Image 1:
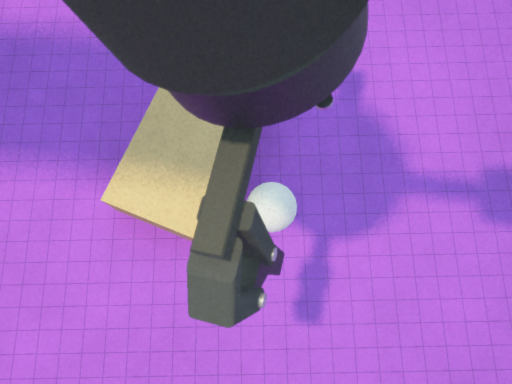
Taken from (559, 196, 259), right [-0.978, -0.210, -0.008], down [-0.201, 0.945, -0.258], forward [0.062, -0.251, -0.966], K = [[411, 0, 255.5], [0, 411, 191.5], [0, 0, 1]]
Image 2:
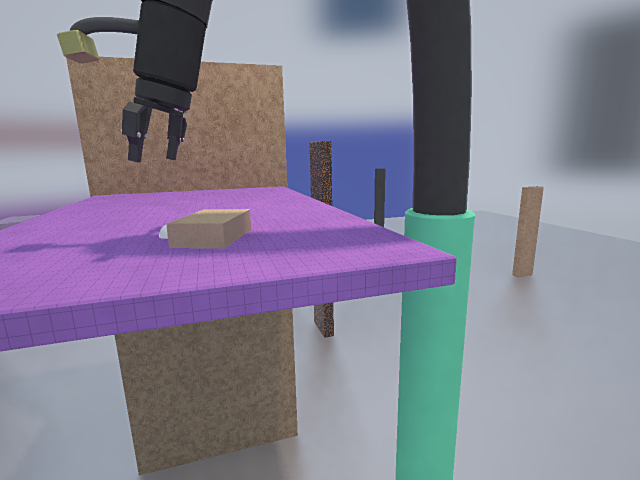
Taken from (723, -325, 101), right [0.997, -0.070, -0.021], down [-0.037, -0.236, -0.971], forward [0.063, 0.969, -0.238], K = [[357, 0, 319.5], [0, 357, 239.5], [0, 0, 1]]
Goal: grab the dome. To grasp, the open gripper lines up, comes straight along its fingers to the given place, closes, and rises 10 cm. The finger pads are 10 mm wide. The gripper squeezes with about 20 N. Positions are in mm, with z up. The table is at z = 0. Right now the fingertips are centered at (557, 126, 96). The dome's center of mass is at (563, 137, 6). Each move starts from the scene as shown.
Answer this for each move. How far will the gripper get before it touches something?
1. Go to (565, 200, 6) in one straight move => About 103 mm
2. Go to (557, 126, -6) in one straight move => About 95 mm
